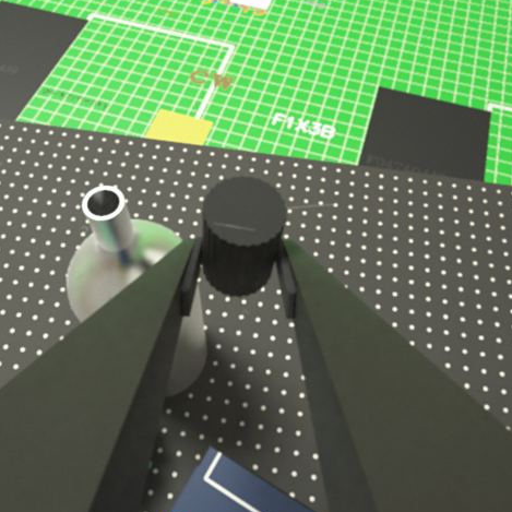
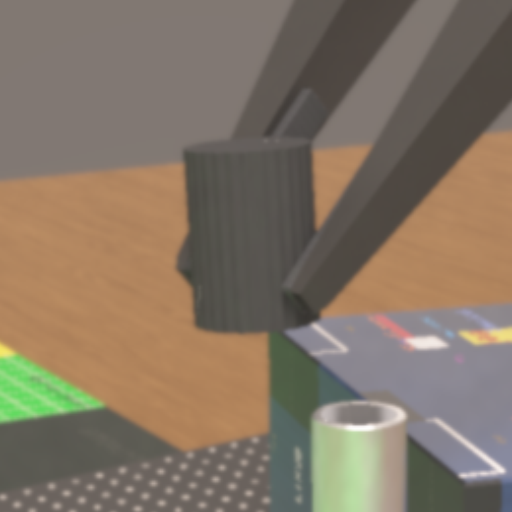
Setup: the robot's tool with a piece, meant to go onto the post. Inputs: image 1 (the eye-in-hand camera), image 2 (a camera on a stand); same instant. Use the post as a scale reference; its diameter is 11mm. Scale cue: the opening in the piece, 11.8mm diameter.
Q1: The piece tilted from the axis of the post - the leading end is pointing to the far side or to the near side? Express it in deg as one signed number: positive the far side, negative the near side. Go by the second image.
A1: -2

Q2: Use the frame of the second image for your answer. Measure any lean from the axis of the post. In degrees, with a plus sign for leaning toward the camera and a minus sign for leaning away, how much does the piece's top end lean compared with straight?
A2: -2°

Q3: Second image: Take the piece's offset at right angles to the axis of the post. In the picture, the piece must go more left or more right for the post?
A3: More right

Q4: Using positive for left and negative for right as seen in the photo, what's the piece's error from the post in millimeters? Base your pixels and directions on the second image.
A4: +12.7 mm

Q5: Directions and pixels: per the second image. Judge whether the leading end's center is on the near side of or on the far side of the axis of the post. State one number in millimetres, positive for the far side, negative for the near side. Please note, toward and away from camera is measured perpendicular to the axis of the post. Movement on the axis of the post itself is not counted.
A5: 38.5

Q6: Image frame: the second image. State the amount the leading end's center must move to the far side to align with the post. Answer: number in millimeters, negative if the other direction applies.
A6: -38.5

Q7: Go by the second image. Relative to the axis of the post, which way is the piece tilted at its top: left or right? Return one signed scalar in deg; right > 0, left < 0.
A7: -3

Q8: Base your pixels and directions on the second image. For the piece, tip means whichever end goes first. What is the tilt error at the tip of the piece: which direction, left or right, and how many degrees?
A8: Right, 3°
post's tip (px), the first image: (103, 202)
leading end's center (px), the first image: (237, 265)
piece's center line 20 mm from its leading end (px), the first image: (243, 219)
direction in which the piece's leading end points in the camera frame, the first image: [-0.07, 0.50, 0.86]
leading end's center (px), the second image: (257, 321)
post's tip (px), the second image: (359, 414)
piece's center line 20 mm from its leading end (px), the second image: (249, 173)
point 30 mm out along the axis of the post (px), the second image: (359, 159)
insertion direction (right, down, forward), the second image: [0.02, 0.97, 0.25]
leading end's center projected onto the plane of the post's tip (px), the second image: (257, 335)
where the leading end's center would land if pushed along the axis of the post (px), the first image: (237, 268)
